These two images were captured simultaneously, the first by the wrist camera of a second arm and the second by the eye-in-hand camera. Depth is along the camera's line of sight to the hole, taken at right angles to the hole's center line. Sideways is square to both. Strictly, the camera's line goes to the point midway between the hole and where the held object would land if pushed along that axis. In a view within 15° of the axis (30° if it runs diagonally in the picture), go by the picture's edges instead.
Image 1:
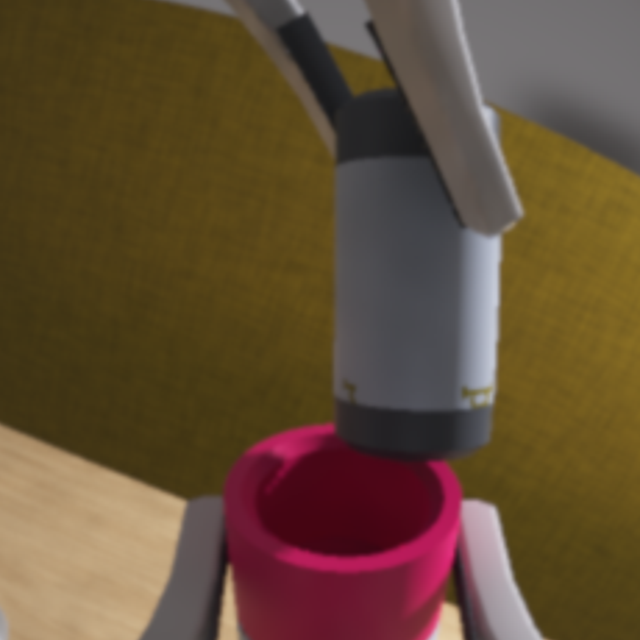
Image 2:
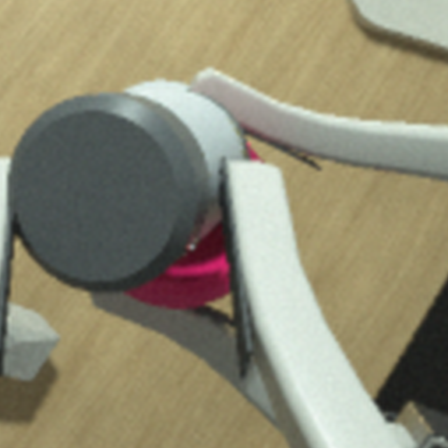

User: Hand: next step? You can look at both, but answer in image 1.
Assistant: Swing the held can's rear end 2° to the right and 19° toward the viewer, pivoting on its leading end. Shift the held can 10.3 mm to the left and 6.8 mm toward the viewer. Then push it straight in.
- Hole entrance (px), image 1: x=343, y=487
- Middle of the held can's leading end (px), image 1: x=411, y=444
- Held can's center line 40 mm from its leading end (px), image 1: x=417, y=190
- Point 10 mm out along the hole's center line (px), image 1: x=345, y=433
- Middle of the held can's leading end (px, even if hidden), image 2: x=183, y=159
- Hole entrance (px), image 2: x=181, y=217
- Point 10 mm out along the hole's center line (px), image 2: x=186, y=233
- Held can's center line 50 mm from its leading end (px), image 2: x=103, y=193
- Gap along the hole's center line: 4.6 mm
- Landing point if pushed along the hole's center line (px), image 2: x=180, y=153
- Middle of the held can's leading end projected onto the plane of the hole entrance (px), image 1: x=409, y=467
